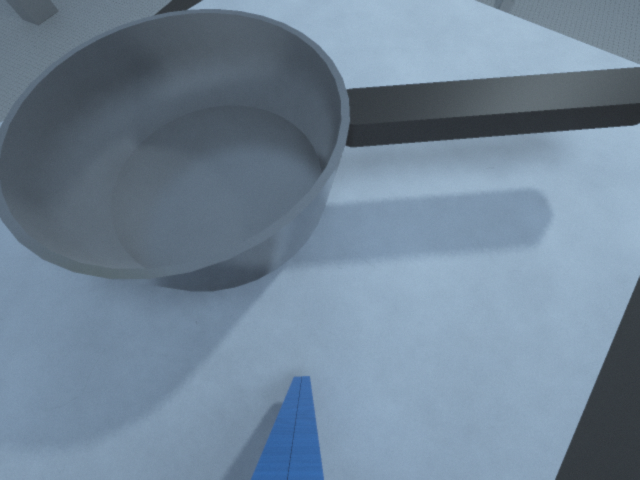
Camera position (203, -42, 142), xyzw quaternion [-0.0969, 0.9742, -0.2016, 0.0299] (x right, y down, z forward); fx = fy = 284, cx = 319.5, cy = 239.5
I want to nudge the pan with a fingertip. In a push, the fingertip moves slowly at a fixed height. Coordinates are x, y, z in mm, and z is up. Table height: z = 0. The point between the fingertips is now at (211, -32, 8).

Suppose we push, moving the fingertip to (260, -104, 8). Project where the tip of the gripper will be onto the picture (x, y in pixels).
(244, 215)

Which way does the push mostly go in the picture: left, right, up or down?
up

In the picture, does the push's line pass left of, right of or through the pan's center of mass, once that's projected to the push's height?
Through it

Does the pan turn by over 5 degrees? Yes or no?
No

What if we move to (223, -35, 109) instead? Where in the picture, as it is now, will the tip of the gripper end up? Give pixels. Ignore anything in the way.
(129, 392)

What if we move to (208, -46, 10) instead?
(317, 351)

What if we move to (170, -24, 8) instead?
(399, 429)

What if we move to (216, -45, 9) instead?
(298, 350)
